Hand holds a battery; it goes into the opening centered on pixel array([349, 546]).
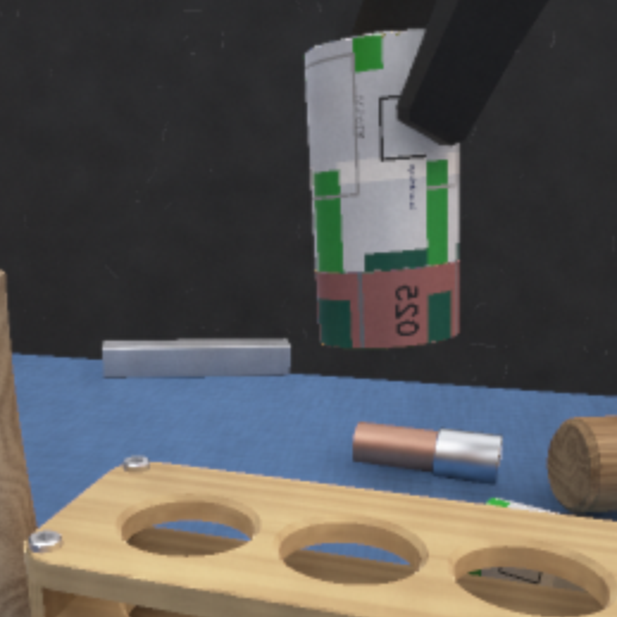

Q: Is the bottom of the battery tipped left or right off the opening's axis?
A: Right

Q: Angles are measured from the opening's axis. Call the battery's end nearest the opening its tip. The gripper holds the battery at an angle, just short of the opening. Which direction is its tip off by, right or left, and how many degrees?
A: Right, 6 degrees

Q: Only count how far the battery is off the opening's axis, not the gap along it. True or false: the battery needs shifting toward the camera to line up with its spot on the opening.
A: True

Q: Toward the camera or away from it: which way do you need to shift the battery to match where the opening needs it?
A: Toward

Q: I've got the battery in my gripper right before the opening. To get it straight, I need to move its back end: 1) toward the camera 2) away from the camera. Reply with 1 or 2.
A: 1

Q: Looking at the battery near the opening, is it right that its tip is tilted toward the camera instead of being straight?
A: Yes

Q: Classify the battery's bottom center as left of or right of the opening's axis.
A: Right

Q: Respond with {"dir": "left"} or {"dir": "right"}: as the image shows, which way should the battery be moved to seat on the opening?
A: {"dir": "left"}
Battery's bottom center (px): (387, 338)
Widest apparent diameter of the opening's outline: 142 px
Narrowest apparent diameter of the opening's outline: 64 px
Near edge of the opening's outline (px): (346, 581)
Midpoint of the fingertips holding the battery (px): (379, 132)
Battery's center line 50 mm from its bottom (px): (379, 45)
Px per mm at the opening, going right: 5.3
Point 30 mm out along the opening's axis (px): (361, 394)
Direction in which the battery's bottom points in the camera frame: [0.09, 0.94, 0.33]
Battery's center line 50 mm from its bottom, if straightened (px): (413, 40)
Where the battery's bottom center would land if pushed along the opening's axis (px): (373, 510)
